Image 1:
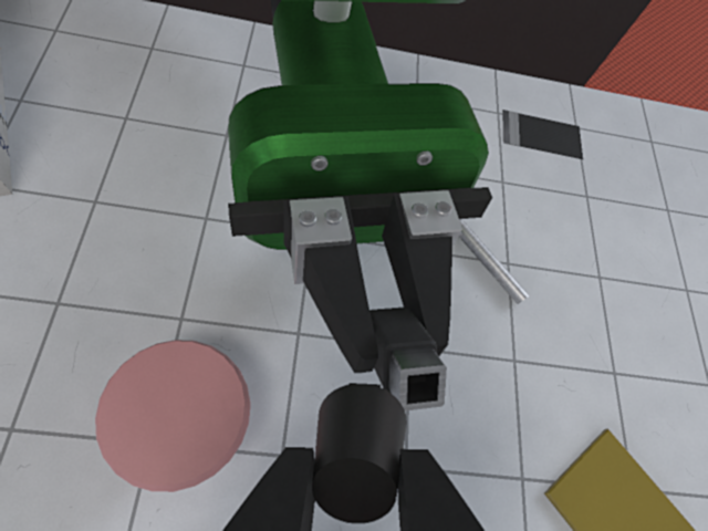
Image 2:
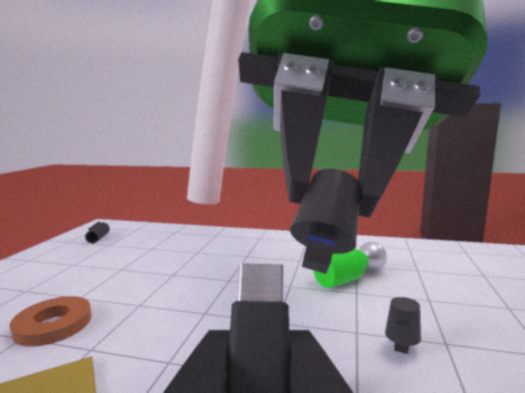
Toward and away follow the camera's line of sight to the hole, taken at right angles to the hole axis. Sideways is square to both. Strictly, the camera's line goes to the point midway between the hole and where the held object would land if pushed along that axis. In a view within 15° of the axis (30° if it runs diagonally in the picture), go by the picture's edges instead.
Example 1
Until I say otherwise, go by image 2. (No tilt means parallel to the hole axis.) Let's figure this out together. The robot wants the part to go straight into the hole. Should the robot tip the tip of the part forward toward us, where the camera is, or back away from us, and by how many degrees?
Back away from us, 4 degrees.
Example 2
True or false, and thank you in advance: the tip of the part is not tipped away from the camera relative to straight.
True
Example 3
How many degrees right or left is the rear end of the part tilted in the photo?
16° right.
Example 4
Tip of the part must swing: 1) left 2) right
2
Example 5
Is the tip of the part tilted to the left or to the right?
The tip is tilted to the left.
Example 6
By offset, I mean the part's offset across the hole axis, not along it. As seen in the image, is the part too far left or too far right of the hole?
Too far right
